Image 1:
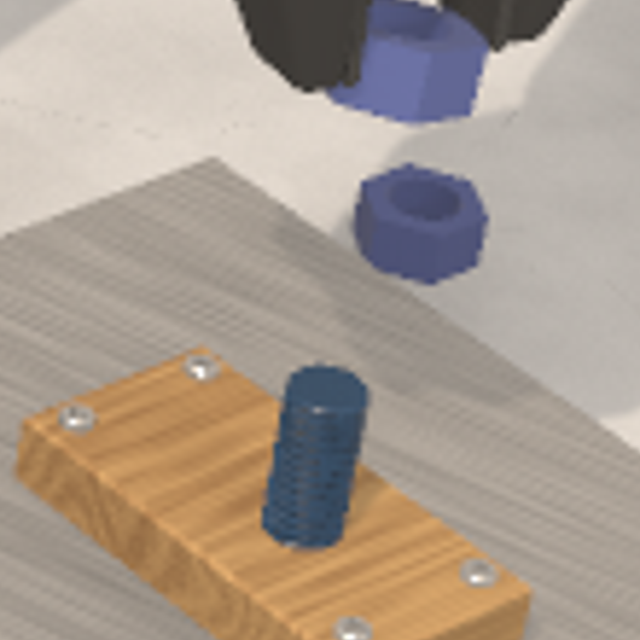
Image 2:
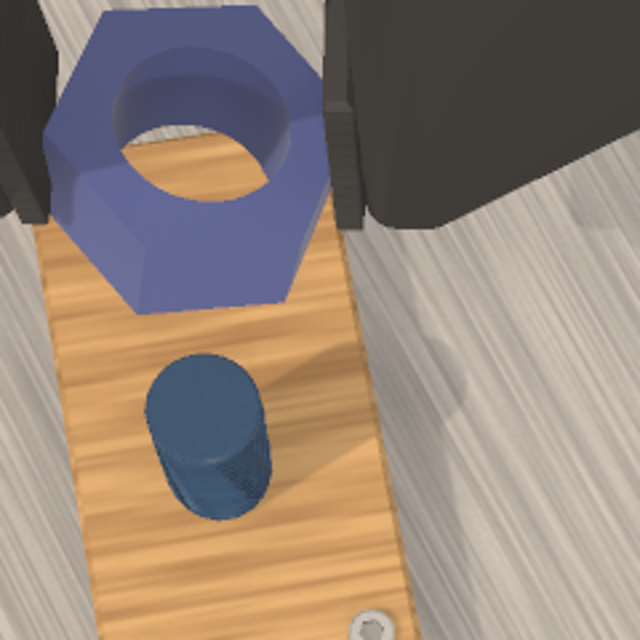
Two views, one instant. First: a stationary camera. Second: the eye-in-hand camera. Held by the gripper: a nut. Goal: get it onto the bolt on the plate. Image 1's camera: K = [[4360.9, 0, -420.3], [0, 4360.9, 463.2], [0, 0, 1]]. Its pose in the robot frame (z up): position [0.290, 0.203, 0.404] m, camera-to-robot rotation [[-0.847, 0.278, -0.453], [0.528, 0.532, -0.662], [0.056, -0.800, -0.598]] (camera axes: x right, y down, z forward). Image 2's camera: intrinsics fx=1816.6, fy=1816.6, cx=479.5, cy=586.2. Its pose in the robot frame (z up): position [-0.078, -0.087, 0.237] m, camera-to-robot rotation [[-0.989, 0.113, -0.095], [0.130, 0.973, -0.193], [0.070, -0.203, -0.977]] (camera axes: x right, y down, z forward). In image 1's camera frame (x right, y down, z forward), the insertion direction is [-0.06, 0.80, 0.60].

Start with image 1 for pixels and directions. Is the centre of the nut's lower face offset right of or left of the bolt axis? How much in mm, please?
0.3 mm right
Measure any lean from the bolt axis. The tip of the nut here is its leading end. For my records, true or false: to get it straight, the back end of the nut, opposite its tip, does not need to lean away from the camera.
True
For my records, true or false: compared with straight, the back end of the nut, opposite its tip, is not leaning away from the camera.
False
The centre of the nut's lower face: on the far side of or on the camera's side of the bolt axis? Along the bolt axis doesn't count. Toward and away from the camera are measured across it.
far side
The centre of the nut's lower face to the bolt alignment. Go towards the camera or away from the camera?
towards
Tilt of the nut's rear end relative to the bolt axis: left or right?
right
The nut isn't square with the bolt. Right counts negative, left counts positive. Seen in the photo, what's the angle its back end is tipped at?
-3°
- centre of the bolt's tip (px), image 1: (328, 387)
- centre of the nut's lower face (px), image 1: (388, 94)
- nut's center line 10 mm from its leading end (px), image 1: (406, 23)
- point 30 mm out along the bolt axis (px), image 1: (364, 204)
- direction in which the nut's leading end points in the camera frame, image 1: [-0.15, 0.89, 0.44]
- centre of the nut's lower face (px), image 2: (190, 197)
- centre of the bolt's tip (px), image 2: (203, 407)
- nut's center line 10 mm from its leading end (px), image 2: (202, 124)
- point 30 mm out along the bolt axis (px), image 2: (175, 299)
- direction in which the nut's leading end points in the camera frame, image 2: [-0.23, 0.32, 0.92]
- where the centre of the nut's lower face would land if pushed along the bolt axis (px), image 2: (228, 383)
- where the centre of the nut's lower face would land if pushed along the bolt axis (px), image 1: (333, 374)
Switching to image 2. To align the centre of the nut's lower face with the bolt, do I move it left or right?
left
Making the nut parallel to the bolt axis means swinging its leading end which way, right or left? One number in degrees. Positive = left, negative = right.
-11
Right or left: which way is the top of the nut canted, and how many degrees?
Right, 11 degrees
